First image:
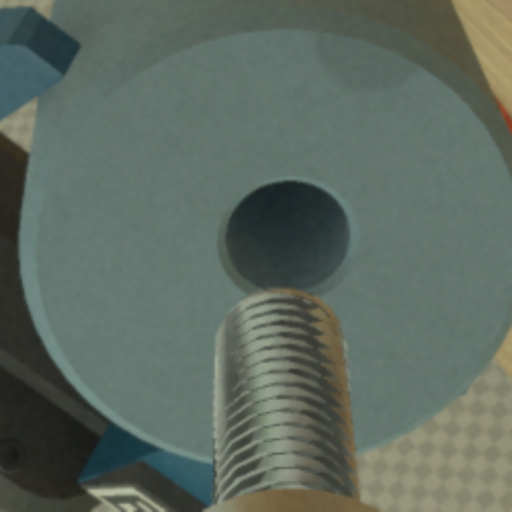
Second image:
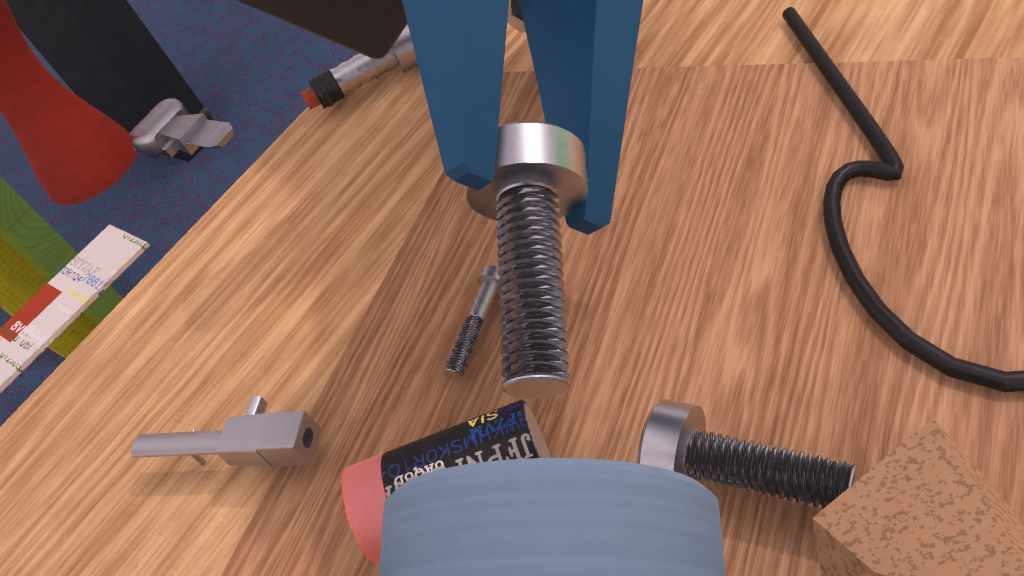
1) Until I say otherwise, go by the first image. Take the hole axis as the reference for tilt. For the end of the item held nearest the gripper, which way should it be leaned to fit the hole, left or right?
right
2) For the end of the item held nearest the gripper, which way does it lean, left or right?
left
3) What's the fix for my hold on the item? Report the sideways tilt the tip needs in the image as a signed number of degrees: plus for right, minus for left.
-3°
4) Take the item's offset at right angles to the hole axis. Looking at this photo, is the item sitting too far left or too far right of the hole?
It's sitting too far left.
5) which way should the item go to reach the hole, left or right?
right
